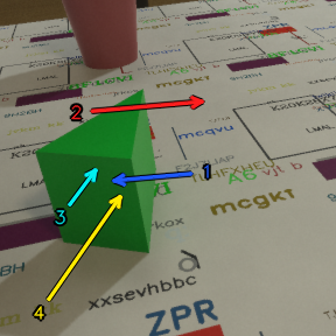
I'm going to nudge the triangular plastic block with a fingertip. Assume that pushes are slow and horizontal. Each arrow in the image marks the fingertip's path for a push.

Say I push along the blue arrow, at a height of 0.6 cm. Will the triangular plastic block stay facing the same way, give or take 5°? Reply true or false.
false
